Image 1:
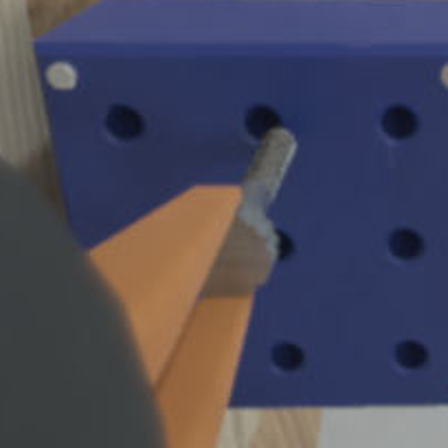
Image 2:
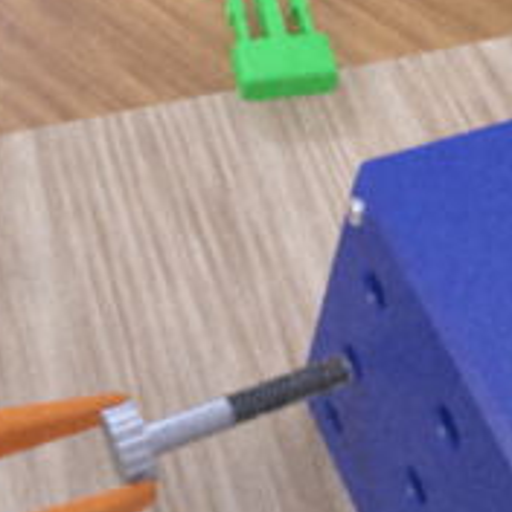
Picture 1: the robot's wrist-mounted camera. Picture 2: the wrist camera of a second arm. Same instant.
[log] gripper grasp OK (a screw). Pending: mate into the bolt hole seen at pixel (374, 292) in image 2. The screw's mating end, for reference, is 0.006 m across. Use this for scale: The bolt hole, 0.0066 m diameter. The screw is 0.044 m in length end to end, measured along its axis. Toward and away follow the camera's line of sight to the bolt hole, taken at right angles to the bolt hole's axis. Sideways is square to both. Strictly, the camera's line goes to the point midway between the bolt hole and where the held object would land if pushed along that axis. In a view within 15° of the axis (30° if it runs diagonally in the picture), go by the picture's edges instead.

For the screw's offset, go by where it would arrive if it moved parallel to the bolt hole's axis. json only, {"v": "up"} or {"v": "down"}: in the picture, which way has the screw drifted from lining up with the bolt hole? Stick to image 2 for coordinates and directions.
{"v": "down"}

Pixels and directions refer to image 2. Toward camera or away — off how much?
19 mm away from the camera.

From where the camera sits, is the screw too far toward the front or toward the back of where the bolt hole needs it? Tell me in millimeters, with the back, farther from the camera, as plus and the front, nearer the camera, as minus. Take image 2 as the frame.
+19 mm

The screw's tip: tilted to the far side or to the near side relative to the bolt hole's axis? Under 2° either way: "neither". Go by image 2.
neither

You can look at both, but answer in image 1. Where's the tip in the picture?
(280, 143)

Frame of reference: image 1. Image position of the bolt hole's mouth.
(398, 124)

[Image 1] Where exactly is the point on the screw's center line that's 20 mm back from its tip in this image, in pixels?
(256, 188)

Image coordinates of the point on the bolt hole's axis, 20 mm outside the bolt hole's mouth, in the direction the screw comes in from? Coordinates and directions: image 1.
(386, 163)

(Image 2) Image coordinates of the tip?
(344, 368)

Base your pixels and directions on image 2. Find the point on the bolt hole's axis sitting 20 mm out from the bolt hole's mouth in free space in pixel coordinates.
(263, 327)

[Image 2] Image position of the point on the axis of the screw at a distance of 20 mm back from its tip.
(242, 406)

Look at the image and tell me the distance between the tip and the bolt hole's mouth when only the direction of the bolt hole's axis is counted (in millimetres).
3

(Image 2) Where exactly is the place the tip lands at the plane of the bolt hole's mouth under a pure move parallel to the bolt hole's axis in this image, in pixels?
(360, 363)

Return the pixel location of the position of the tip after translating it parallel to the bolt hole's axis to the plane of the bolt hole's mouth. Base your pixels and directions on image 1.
(283, 137)

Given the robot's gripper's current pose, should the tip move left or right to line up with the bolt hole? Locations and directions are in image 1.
Right

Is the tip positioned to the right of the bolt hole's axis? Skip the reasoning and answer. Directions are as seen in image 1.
No

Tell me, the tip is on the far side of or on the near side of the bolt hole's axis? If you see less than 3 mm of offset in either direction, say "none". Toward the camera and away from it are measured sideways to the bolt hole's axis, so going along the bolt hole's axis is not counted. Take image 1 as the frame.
Far side

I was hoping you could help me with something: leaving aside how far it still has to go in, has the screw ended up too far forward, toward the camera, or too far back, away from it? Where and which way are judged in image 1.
back
